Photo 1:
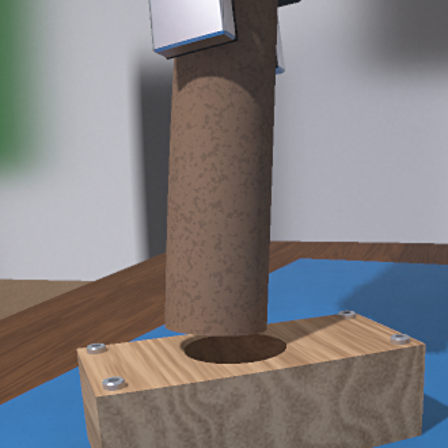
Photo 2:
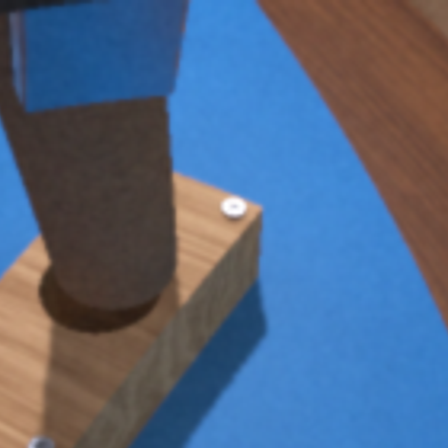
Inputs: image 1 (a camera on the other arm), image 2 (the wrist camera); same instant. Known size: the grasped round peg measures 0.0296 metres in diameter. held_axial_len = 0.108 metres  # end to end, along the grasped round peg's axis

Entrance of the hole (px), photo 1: (235, 347)
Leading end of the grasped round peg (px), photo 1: (215, 327)
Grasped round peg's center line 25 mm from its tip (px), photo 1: (218, 241)
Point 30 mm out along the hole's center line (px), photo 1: (230, 245)
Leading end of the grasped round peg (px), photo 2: (114, 257)
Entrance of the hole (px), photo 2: (100, 285)
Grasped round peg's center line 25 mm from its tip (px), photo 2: (102, 196)
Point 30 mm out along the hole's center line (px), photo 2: (81, 201)
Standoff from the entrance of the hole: 6.3 mm
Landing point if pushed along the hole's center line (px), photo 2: (117, 274)
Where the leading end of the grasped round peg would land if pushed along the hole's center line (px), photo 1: (216, 348)
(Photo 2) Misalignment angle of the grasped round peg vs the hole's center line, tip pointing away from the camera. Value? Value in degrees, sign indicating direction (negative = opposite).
8
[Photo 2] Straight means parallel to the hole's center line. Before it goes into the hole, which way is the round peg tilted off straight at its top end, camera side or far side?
Camera side
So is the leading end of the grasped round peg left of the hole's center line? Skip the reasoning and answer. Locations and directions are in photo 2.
No
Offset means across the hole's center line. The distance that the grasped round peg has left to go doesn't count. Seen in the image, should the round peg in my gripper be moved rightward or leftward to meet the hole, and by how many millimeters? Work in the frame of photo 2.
Leftward, 4.6 mm
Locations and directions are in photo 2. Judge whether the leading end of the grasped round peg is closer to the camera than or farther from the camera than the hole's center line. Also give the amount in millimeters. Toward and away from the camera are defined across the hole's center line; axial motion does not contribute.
2.7 mm farther
